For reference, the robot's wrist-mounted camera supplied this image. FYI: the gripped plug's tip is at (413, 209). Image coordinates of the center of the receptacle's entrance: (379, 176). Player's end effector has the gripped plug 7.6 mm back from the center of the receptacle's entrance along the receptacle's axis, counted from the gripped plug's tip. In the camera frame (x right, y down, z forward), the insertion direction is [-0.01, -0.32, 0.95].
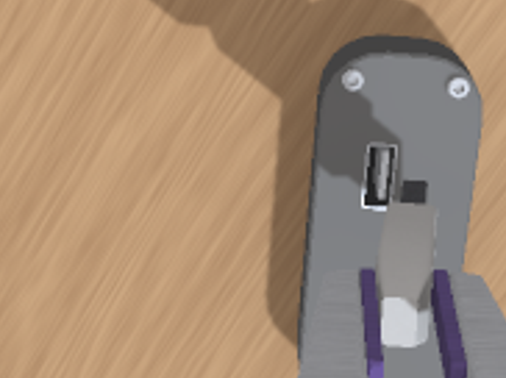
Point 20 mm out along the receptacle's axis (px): (388, 215)
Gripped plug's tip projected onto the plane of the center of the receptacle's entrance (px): (409, 194)

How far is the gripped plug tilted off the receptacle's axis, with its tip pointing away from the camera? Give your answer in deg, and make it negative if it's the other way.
-1

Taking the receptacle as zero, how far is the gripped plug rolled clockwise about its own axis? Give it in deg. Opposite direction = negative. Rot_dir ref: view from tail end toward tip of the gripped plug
-3

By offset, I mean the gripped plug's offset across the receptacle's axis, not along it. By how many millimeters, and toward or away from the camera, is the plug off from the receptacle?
5.1 mm away from the camera.

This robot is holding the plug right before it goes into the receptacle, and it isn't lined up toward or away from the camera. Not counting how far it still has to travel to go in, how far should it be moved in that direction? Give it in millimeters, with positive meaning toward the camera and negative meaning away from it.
+5.1 mm
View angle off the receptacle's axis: 21°
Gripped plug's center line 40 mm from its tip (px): (399, 317)

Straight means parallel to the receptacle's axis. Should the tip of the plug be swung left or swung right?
It should be swung left.
